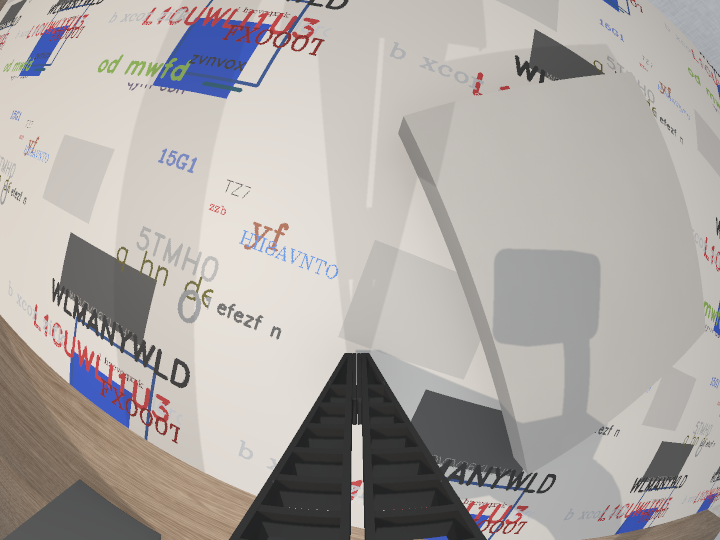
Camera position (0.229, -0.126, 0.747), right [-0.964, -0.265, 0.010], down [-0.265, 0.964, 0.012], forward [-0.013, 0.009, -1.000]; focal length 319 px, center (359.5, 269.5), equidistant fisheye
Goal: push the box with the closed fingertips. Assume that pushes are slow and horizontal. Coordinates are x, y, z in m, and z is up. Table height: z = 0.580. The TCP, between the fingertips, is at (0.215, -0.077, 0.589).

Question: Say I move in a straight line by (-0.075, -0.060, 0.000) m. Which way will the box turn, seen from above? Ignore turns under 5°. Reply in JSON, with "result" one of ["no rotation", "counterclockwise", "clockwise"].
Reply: {"result": "no rotation"}
